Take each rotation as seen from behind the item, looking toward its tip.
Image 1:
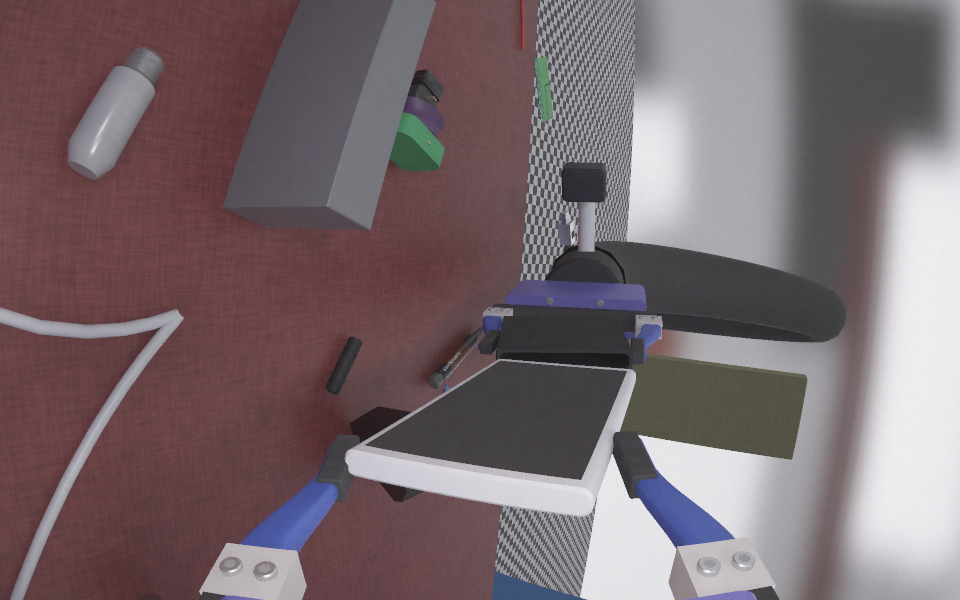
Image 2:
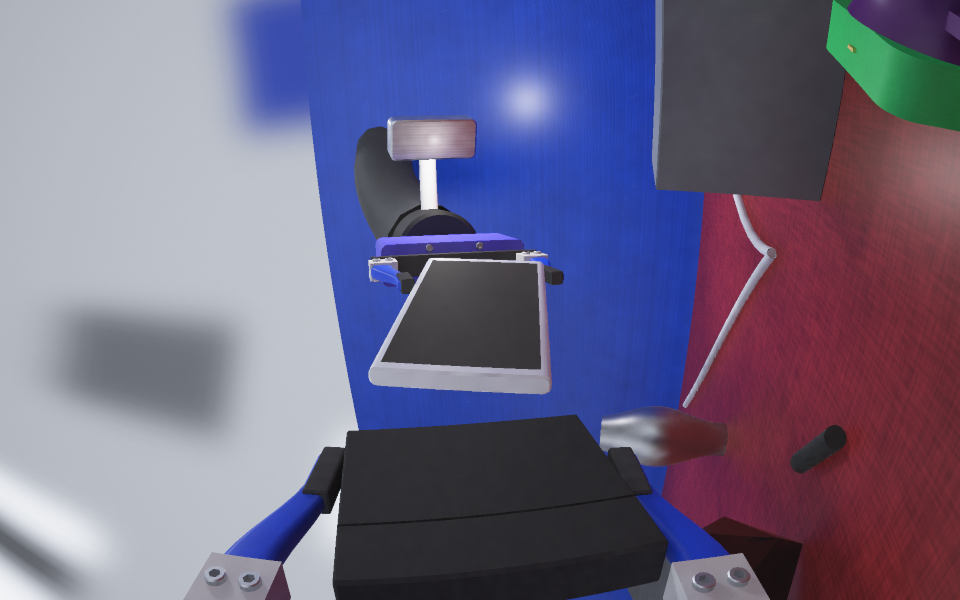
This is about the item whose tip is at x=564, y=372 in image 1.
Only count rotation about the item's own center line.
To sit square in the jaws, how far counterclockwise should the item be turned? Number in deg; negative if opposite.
+2
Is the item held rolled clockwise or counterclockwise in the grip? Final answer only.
Clockwise
